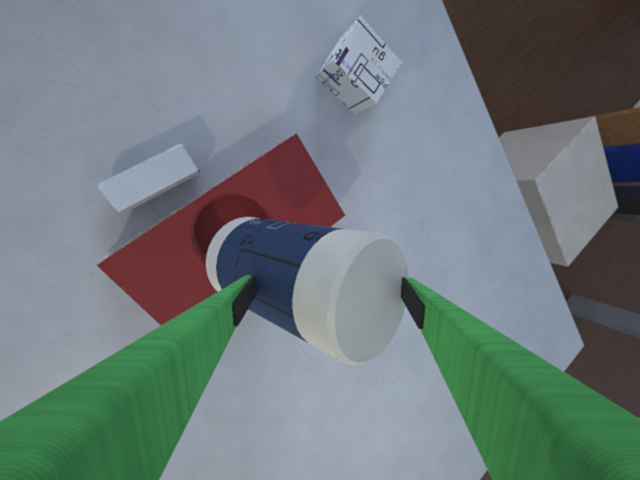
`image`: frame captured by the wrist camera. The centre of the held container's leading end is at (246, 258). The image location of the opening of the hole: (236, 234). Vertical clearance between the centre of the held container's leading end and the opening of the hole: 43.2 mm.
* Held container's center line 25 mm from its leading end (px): (267, 265)
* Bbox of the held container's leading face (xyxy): [207, 219, 277, 296]
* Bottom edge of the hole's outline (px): (238, 272)
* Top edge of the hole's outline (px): (234, 195)
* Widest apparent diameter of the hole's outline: 82 px
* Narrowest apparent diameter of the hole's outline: 77 px
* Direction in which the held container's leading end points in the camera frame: [-0.71, -0.12, 0.70]
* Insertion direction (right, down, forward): [-0.38, -0.18, 0.91]
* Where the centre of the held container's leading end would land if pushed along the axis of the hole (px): (239, 245)
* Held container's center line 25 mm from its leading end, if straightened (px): (251, 268)
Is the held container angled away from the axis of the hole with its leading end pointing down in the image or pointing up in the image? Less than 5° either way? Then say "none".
none
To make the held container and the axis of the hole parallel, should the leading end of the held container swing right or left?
Right
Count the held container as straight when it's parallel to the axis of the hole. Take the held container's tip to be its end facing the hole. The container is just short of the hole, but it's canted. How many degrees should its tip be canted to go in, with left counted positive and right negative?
-23°
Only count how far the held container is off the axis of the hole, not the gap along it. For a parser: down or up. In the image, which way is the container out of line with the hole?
down
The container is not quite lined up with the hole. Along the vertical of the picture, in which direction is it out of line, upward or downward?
Downward
